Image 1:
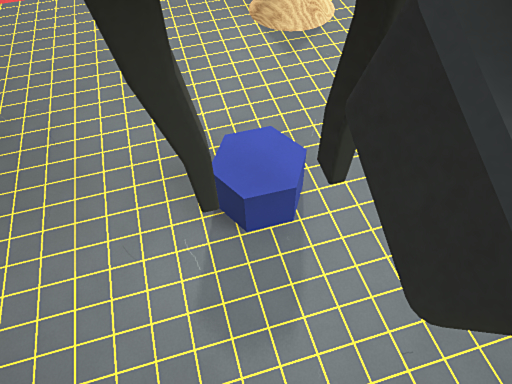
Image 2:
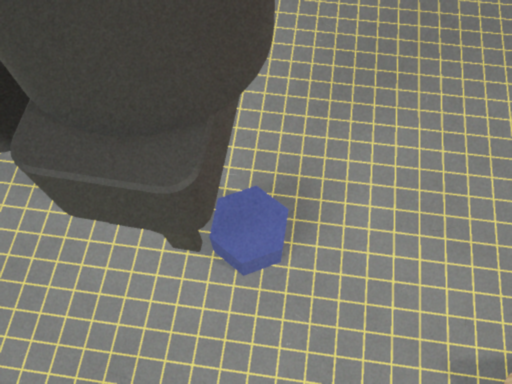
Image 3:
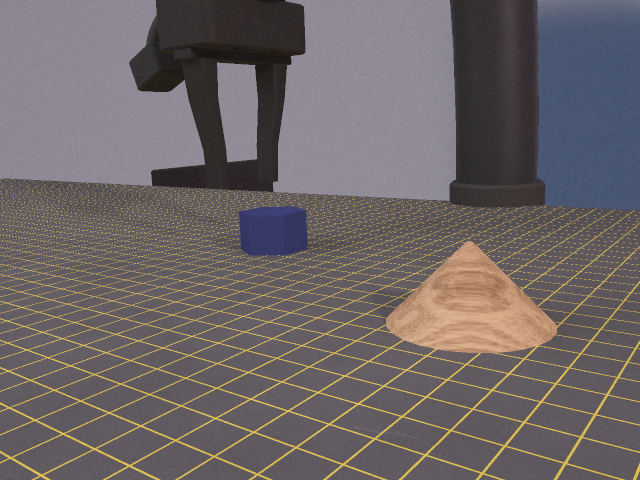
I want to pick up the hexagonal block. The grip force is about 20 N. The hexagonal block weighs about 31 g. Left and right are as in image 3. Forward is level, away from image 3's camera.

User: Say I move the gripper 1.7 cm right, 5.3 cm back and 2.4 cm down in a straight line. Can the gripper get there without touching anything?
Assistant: No
